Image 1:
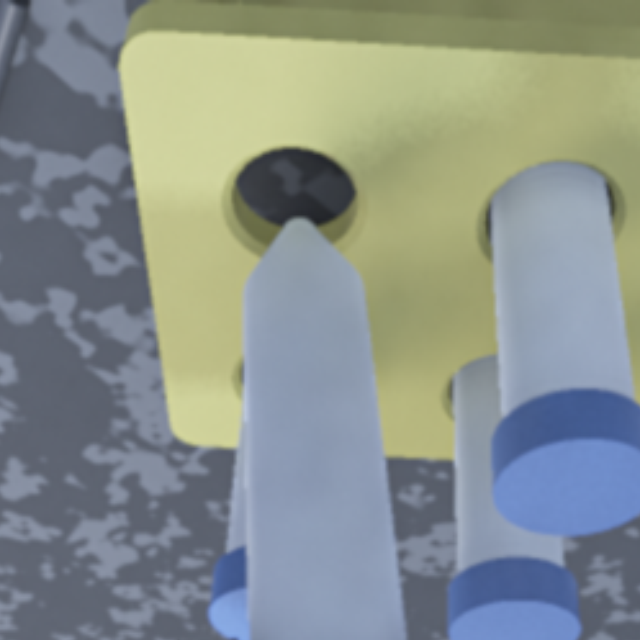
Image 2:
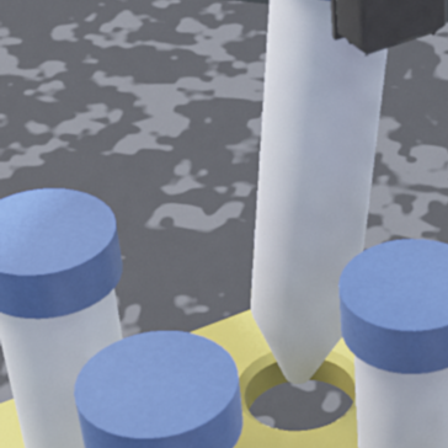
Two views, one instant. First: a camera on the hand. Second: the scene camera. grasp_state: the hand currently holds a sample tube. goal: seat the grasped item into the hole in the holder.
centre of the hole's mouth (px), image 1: (294, 209)
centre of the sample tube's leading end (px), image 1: (298, 230)
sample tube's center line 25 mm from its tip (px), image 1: (306, 345)
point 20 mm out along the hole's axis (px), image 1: (286, 305)
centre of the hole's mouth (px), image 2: (300, 387)
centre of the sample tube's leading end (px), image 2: (297, 375)
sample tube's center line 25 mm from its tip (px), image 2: (307, 265)
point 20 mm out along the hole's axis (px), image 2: (293, 298)
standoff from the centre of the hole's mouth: 4 mm
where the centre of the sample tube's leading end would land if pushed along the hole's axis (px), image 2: (298, 391)
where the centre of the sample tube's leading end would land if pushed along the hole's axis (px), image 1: (300, 213)
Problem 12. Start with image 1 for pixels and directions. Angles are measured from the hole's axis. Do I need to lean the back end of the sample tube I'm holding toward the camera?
No.
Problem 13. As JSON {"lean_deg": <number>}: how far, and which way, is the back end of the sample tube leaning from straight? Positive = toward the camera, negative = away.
{"lean_deg": 5}
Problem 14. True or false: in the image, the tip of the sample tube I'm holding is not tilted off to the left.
False
